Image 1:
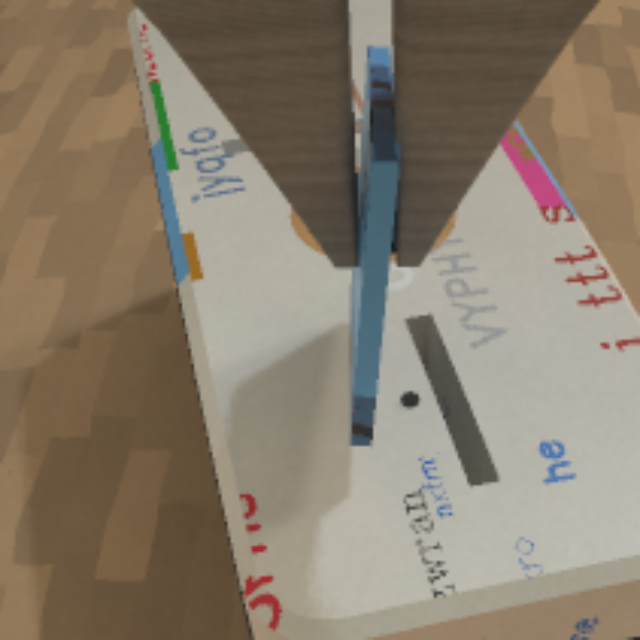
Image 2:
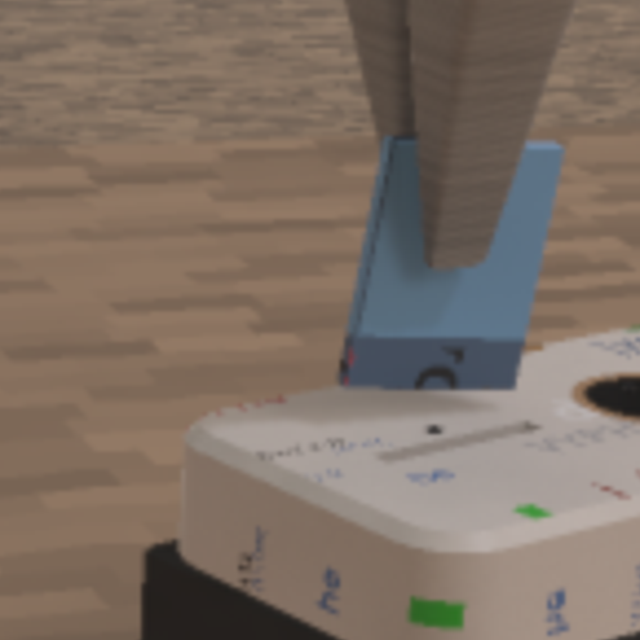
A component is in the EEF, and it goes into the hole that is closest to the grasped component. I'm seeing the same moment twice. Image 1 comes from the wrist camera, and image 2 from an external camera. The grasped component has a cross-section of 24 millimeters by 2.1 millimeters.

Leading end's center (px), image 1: x=359, y=367
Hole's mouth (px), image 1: x=449, y=393
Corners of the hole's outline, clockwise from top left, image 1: x=404, y=318, x=431, y=314, x=500, y=480, x=469, y=486
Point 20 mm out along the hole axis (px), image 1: x=462, y=257
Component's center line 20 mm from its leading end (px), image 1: x=372, y=210
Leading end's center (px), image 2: x=426, y=387
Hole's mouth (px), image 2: x=458, y=441
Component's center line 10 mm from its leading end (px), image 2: x=441, y=311
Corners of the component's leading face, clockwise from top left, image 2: x=336, y=382, x=506, y=385, x=514, y=391, x=343, y=389
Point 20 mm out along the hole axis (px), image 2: x=468, y=284
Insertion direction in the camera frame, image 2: [-0.05, 0.96, 0.28]
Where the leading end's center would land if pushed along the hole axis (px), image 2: x=424, y=417
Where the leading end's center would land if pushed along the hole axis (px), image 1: x=360, y=391
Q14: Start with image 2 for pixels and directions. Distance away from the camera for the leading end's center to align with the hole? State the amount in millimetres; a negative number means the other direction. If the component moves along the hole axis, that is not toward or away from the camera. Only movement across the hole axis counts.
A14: -9
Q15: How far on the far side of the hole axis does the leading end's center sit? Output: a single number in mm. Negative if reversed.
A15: 9
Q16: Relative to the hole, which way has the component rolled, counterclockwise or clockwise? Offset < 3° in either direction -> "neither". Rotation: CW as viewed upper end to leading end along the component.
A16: Clockwise
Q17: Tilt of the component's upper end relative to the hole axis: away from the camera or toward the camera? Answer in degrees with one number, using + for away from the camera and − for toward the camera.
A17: -1
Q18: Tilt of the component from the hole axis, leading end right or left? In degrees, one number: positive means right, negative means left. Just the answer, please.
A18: -7
